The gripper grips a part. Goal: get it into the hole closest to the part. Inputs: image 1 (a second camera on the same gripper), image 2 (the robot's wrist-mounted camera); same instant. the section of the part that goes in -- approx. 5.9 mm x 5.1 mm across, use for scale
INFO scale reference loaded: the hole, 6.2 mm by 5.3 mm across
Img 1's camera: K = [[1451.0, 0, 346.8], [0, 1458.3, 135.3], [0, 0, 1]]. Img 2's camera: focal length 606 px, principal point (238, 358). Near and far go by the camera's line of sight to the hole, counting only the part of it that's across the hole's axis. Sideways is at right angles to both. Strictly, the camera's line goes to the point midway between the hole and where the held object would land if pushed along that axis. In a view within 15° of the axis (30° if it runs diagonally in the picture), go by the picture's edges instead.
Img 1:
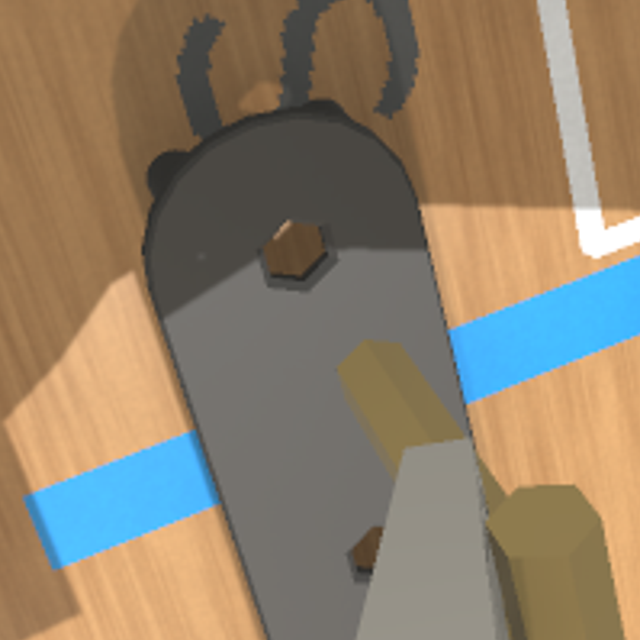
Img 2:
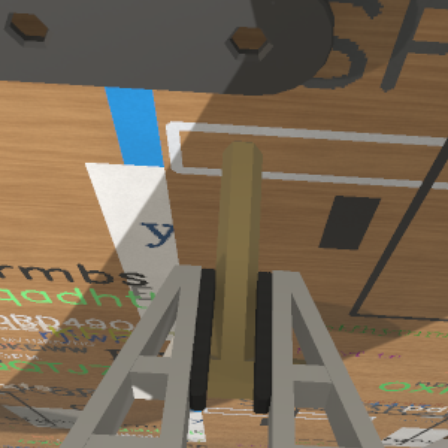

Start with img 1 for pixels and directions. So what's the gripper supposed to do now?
It's lined up and straight, so push it straight in.

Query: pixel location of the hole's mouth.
(298, 255)

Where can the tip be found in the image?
(371, 369)

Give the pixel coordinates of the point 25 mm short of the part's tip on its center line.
(507, 580)

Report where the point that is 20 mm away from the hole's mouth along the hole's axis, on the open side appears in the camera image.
(373, 373)

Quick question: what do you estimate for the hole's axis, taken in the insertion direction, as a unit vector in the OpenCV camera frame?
[-0.31, -0.36, 0.88]

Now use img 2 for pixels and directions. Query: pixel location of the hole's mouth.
(248, 44)

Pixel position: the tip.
(242, 150)

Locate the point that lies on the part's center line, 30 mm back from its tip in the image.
(233, 344)

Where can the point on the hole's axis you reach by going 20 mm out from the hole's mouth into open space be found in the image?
(242, 154)

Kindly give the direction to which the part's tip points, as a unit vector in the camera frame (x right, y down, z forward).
[0.05, -0.96, 0.29]

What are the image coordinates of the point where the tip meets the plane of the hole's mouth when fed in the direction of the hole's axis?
(248, 44)

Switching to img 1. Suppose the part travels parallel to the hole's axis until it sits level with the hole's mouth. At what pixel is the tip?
(298, 255)
